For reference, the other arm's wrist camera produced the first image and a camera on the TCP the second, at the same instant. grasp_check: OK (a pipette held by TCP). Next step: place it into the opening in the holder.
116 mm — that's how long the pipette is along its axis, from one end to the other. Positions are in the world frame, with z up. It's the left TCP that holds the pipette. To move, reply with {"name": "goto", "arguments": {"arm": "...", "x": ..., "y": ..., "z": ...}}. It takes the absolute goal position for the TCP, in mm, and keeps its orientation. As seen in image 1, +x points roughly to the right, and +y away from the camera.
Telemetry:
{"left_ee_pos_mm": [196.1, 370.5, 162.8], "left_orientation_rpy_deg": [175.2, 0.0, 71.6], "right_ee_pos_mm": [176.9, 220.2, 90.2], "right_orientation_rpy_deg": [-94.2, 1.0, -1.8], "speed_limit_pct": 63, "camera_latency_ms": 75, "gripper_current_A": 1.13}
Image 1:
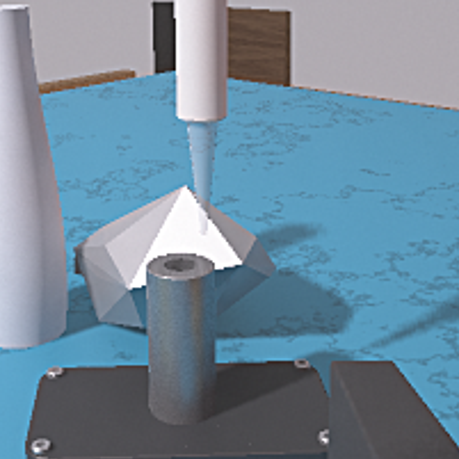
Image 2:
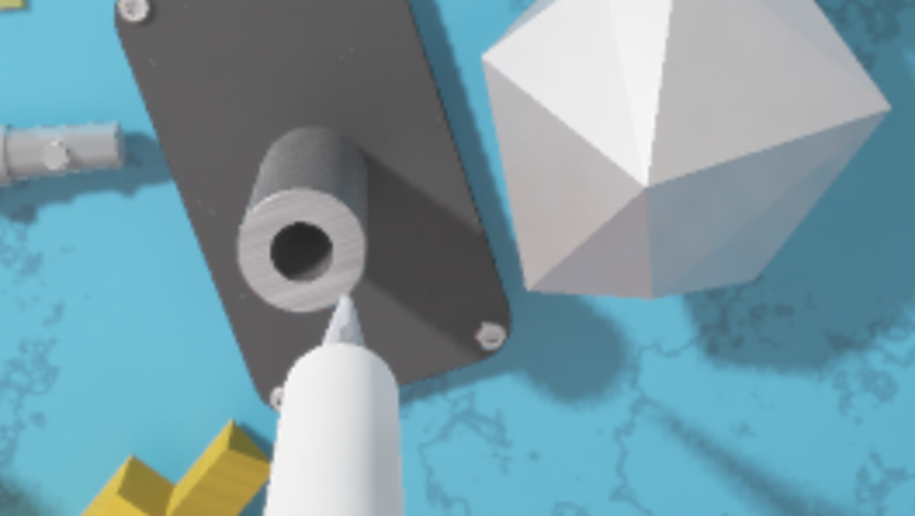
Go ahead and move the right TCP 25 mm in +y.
{"name": "goto", "arguments": {"arm": "right", "x": 176.9, "y": 245.2, "z": 90.2}}

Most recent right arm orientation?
[-94.2, 1.0, -1.8]
